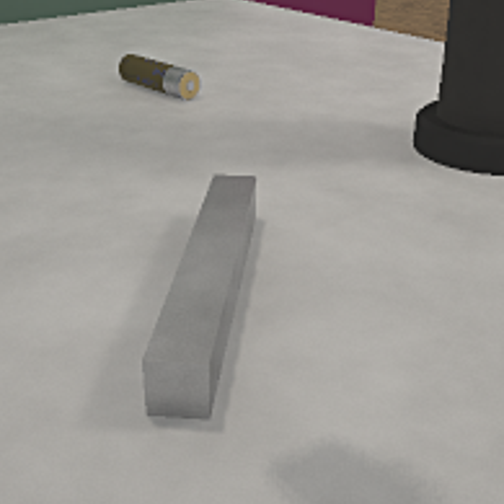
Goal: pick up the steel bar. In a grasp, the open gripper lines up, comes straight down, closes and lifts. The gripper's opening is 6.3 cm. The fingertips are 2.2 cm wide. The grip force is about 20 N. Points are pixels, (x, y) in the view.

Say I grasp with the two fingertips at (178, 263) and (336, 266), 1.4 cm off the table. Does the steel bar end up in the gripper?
Yes
